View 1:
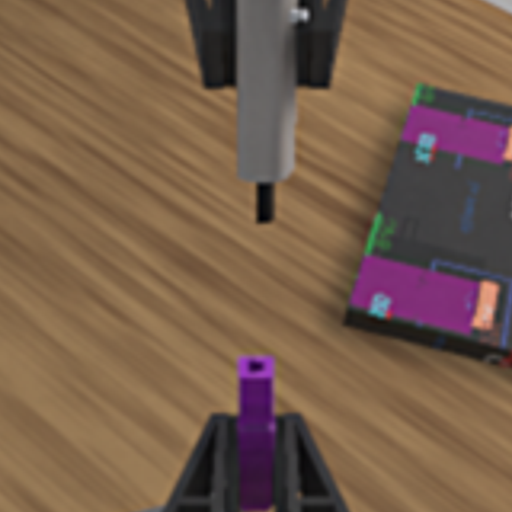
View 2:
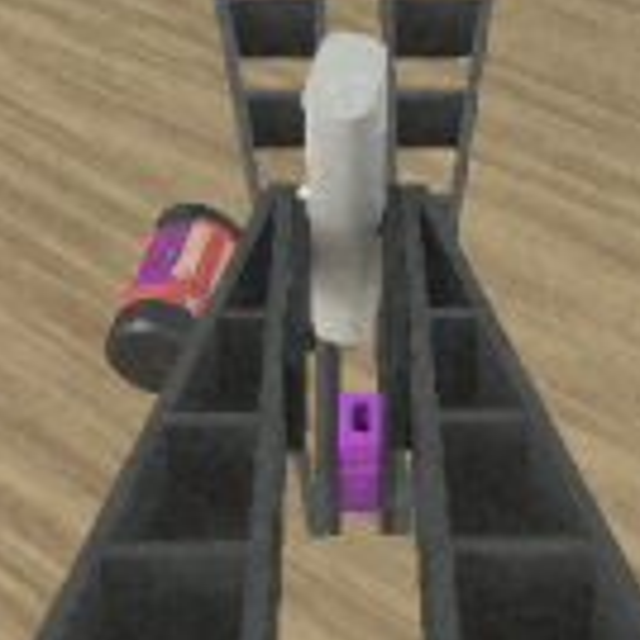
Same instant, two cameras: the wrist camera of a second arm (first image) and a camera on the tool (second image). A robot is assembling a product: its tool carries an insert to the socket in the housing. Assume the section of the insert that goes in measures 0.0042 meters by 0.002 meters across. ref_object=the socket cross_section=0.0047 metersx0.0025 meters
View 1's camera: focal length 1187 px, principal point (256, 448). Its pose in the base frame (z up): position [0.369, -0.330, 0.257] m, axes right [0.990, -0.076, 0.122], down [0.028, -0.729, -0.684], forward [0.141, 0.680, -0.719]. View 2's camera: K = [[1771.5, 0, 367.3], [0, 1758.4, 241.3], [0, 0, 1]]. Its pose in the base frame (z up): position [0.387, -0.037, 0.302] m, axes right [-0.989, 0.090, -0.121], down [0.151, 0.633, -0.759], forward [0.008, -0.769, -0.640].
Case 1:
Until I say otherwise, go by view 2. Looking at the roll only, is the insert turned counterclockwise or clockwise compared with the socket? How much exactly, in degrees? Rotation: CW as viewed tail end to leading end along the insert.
Can't tell exactly from this view: somewhere between 38 degrees clockwise and 1 degree counterclockwise. A closer look or another angle would help.

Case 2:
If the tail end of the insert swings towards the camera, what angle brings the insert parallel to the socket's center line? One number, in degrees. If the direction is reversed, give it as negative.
0

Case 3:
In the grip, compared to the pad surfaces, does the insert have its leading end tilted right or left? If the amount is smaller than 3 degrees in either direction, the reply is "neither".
neither
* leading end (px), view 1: (266, 220)
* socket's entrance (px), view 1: (255, 366)
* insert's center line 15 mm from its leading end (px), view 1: (266, 112)
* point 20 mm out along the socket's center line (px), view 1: (255, 238)
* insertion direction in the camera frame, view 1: [0.00, 0.88, 0.47]
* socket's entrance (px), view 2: (359, 417)
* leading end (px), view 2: (348, 334)
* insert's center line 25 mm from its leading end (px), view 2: (347, 222)
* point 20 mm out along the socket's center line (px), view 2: (360, 344)
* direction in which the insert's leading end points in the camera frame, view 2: [-0.01, 0.53, 0.85]
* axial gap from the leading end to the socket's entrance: 22.6 mm
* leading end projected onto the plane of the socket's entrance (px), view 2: (348, 417)
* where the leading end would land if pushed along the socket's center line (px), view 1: (265, 366)

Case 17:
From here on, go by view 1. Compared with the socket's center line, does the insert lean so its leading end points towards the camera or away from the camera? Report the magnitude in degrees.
0 degrees

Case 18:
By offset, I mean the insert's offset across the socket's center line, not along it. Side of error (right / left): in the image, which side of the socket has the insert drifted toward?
Right
